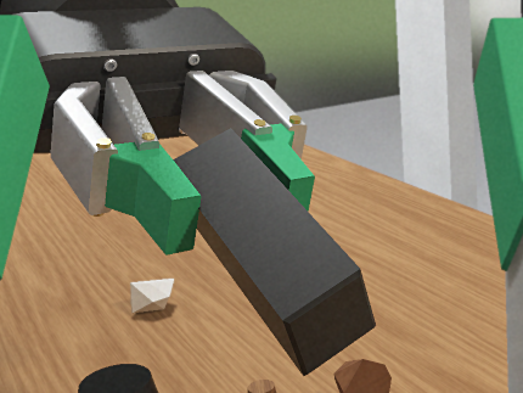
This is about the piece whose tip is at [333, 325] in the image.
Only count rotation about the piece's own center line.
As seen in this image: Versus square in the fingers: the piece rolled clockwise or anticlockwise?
anticlockwise
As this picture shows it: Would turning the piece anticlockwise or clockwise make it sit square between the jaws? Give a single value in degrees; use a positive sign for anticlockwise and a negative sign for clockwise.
-25
